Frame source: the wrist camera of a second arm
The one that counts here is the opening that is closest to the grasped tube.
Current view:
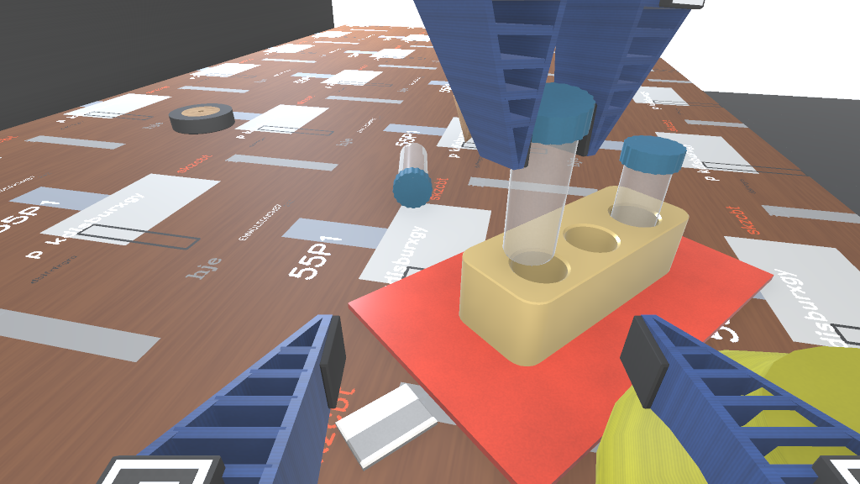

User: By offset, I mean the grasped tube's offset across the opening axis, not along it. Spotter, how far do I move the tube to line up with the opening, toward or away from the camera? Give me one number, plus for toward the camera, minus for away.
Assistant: +1.5 mm

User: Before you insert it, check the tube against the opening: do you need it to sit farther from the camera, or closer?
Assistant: Closer

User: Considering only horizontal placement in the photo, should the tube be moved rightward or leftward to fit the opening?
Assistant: It should be moved rightward.

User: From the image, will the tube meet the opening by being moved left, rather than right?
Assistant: No

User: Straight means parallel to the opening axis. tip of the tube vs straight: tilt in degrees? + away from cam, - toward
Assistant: +10°
